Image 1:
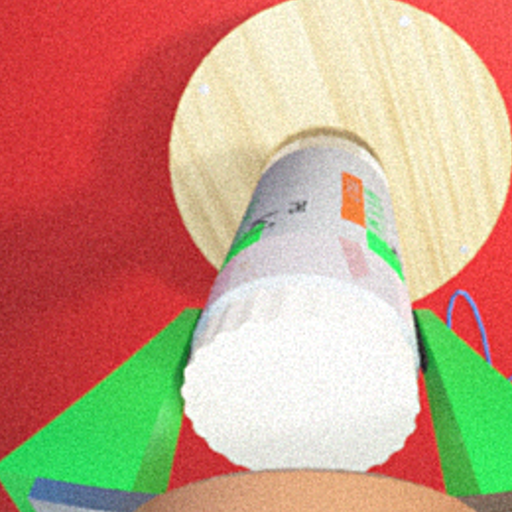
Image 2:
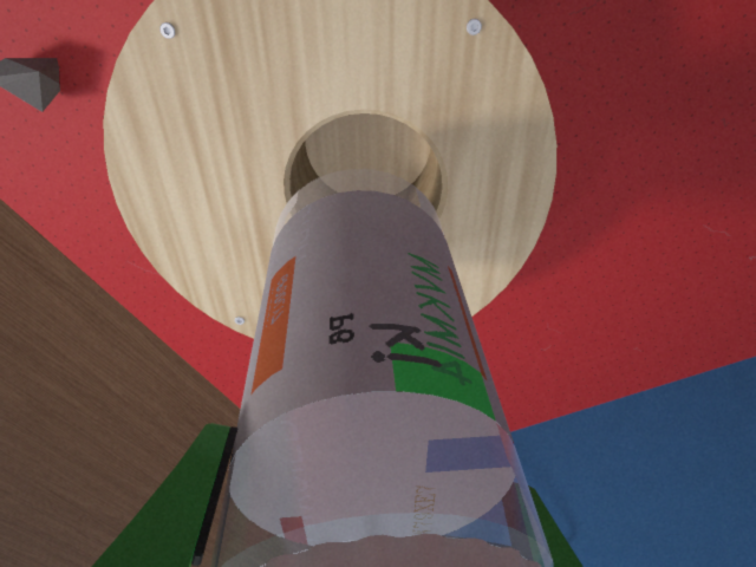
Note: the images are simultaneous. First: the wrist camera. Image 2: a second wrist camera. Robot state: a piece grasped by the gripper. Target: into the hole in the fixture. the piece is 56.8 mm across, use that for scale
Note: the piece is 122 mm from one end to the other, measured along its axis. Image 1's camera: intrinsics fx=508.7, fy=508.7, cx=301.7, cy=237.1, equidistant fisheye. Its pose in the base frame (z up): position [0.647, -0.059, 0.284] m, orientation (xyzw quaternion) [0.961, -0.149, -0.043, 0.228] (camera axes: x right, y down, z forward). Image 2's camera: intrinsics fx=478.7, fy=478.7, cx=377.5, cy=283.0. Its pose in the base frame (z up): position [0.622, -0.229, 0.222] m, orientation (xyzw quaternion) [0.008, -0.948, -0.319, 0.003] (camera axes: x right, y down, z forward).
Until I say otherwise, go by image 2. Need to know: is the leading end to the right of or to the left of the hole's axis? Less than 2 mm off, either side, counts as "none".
none

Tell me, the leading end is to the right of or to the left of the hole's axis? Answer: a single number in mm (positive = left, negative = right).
1.5

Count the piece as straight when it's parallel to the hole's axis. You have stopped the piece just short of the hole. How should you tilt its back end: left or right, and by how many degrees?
Left, 4°

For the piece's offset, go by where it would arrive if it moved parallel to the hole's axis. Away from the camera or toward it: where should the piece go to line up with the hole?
Toward it

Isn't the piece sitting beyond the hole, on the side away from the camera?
Yes
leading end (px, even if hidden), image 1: [323, 198]
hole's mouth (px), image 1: [321, 187]
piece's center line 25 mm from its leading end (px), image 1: [320, 224]
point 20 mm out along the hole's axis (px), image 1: [322, 204]
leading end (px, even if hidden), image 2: [359, 243]
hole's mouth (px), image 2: [365, 192]
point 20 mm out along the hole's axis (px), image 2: [364, 218]
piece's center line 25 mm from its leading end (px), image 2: [362, 288]
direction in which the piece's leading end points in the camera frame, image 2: [-0.07, -0.61, 0.79]
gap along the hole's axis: 27.6 mm
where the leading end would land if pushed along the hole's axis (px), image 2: [361, 205]
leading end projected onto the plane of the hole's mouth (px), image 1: [321, 176]
